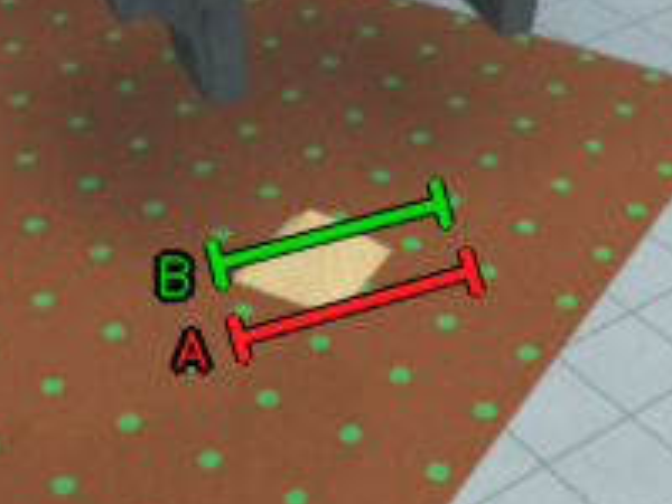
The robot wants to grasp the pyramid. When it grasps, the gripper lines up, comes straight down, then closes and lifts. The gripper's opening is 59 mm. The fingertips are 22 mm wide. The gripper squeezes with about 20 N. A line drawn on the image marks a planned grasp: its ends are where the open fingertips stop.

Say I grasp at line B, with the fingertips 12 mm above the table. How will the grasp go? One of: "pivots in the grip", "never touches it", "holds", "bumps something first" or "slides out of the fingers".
slides out of the fingers
